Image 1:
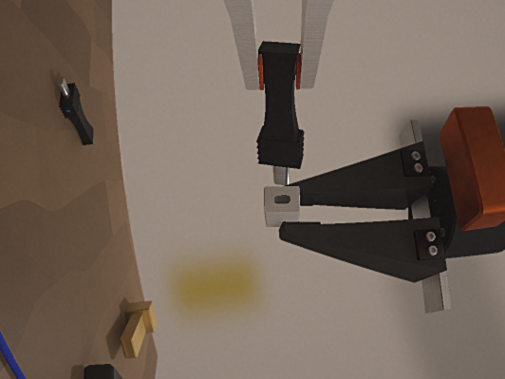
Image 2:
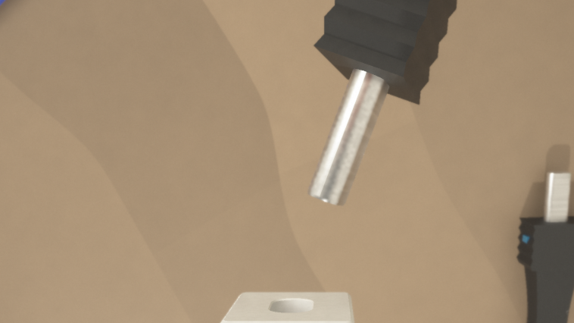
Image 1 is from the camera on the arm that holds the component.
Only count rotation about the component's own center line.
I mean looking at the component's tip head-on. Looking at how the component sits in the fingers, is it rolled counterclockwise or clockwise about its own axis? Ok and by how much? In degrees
12° counterclockwise
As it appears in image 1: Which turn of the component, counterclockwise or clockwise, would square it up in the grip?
counterclockwise
